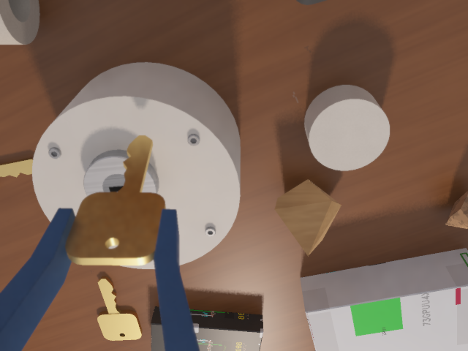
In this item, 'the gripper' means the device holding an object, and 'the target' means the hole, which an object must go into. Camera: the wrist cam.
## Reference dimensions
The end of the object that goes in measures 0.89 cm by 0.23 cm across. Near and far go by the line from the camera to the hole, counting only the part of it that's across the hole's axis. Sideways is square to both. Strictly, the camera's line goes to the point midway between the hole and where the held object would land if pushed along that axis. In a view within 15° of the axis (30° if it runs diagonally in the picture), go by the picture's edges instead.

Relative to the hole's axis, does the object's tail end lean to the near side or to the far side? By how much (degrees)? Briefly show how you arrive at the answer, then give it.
Leading end at (142, 137)
50 mm back along its center line: (116, 233)
If it were straight, that would be at (109, 213)
The difference has a component of 18.0 px to the far side
At about 2.52 px/mm, that's 18.0 / 2.52 = 7.1 mm
Its tail end leans asin(7.1 / 50) = 8° that way, so its leading end points to the near side
Answer: Far side, 8°
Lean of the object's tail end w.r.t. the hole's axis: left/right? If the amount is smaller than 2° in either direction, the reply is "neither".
Right
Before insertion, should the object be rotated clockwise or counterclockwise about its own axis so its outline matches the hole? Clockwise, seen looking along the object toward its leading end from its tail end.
Counterclockwise
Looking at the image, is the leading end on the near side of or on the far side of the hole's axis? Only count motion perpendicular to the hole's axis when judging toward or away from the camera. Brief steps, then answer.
Leading end at (142, 137), hole at (120, 188)
Gap along the axis ≈ 0.4 mm
Pushed straight in, it lands at (142, 137)
Its miss has a component of 56.1 px to the near side
Scale that way ≈ 2.02 px/mm
Offset = 56.1 / 2.02 = 27.8 mm
Answer: Near side
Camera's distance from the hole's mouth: 19.1 cm
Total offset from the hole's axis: 27.7 mm
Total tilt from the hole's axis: 10°
